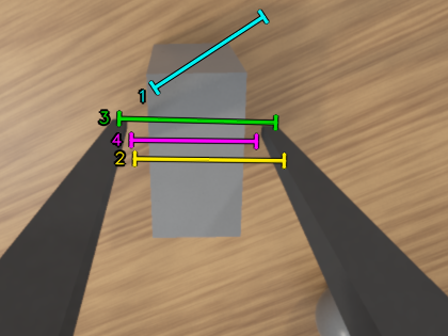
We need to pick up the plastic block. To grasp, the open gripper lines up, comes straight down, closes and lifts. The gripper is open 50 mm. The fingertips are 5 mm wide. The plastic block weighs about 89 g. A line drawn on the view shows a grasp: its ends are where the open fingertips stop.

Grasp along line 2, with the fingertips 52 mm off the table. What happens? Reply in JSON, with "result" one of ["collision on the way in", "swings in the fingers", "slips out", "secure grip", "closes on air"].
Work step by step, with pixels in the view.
Open fingertips: (134, 158) and (284, 160)
Way in: clear.
Between the pads: nothing. They close 5 mm short of it.
Answer: {"result": "closes on air"}
